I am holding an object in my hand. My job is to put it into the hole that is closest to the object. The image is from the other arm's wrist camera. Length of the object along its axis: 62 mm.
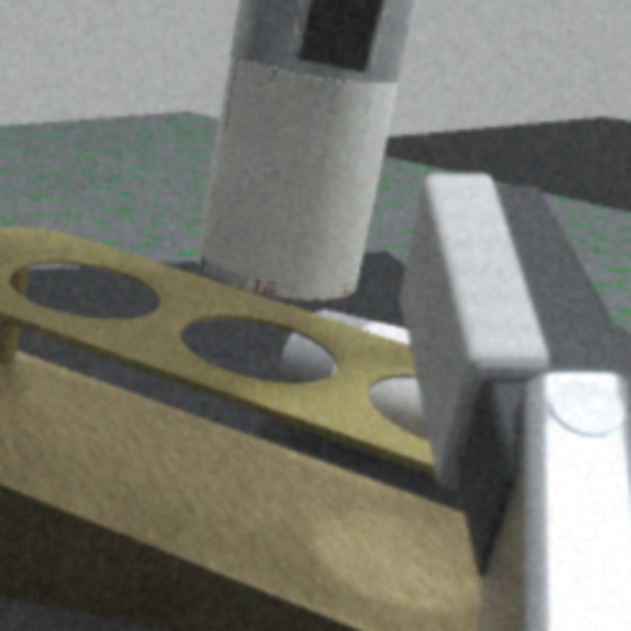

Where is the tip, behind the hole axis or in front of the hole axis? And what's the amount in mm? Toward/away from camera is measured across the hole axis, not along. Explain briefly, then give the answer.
Tip at [275, 273], hole at [259, 343]
Gap along the axis ≈ 15.1 mm
Pushed straight in, it lands at [260, 340]
Its miss has a component of 2.7 px away from the viewer
Scale that way ≈ 1.78 px/mm
Offset = 2.7 / 1.78 = 1.5 mm
Answer: 1.5 mm behind
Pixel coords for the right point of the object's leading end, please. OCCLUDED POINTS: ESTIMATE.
[355, 288]
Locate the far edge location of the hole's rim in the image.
[266, 315]
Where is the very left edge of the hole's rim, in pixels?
[181, 325]
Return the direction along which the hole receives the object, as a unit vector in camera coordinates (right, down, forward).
[-0.19, 0.93, 0.32]
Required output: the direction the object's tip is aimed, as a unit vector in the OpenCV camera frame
[-0.16, 0.95, 0.28]
